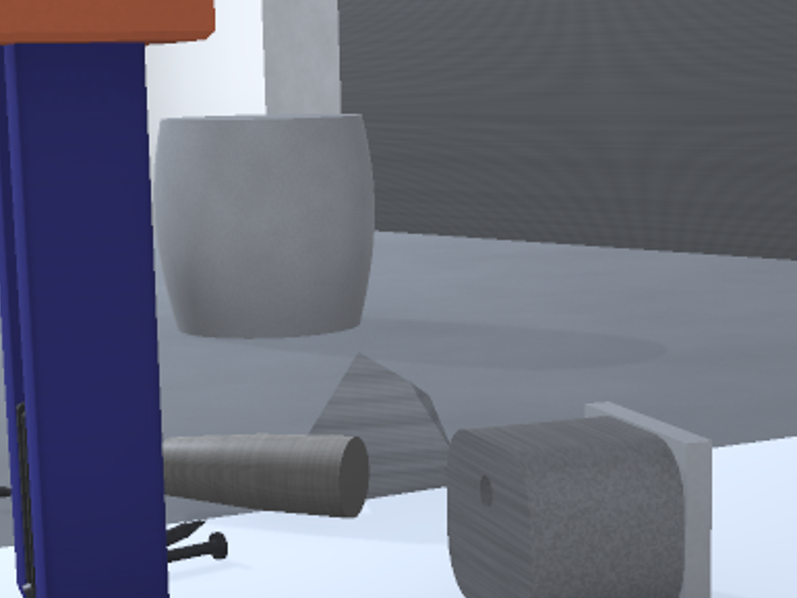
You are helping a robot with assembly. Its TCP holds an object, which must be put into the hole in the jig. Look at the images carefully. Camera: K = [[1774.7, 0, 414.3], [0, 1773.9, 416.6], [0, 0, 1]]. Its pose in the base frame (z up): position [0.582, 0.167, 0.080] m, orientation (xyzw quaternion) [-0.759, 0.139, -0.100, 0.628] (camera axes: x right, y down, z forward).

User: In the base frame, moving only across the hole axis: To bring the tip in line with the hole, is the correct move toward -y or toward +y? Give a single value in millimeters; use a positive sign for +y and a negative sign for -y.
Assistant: 0
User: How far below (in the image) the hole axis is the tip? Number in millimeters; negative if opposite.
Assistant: 0
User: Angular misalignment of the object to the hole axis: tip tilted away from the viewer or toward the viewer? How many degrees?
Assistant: Unclear from this view: probably between 31.0° toward and 5.0° away. A closer look or another angle would help.
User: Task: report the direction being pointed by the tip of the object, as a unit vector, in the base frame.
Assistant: [0.95, 0.01, 0.33]
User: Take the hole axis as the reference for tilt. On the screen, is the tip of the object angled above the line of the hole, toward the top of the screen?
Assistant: Yes
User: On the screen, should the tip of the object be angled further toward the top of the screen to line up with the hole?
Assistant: No
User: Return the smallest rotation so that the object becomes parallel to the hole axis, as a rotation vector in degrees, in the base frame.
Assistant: [0, 19, -1]
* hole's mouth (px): [486, 492]
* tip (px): [205, 520]
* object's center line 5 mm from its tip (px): [172, 535]
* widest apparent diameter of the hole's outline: 34 px
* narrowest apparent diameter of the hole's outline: 12 px
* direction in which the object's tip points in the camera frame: [0.88, -0.40, 0.25]
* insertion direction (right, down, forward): [0.94, -0.08, 0.33]
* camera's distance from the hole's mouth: 26.0 cm
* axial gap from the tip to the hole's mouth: 42 mm
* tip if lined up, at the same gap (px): [205, 521]
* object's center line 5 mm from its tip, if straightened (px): [170, 524]
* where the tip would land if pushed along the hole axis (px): [486, 491]
